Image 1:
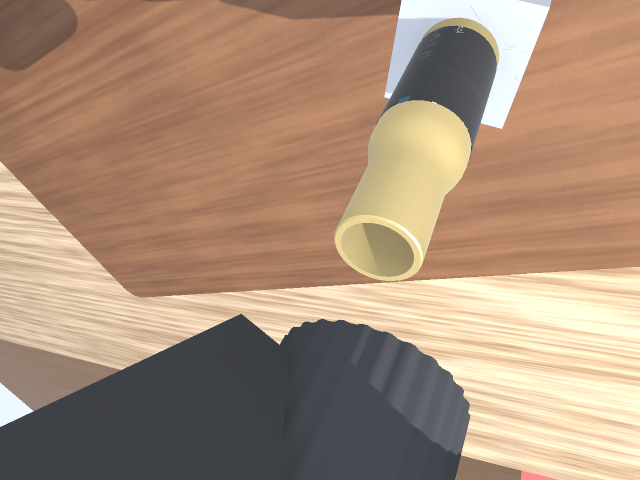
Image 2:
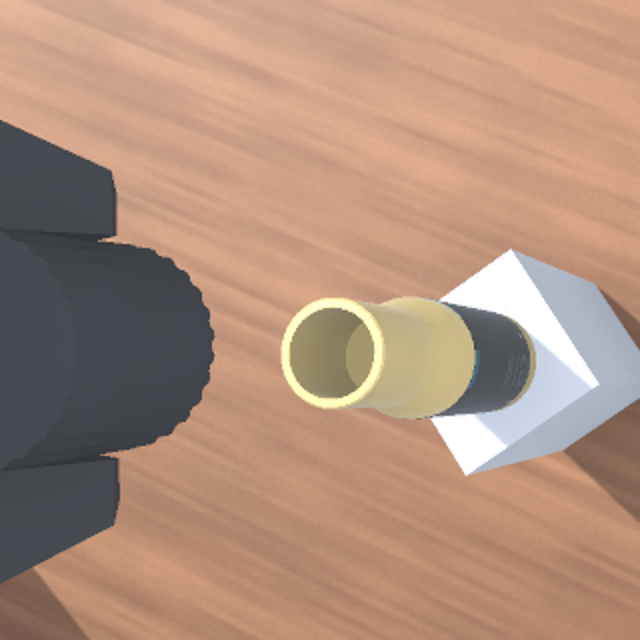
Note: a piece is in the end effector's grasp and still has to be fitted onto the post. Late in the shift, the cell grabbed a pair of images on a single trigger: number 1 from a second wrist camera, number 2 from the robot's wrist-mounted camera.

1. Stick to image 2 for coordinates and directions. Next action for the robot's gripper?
Swing the piece's back end 2.7° toward the top of the picture, pivoting on its leading end. Move the piece 10 mm to the near side. Then guide it straight on.
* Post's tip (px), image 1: (376, 250)
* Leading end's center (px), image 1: (370, 385)
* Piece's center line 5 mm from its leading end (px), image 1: (352, 428)
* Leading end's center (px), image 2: (121, 346)
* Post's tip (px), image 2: (331, 353)
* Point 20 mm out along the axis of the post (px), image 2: (240, 348)
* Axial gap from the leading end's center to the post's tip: 25 mm
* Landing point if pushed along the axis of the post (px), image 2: (254, 353)
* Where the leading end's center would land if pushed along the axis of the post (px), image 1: (426, 224)

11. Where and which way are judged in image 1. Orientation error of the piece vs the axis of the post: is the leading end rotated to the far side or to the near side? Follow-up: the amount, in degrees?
1.5° to the far side
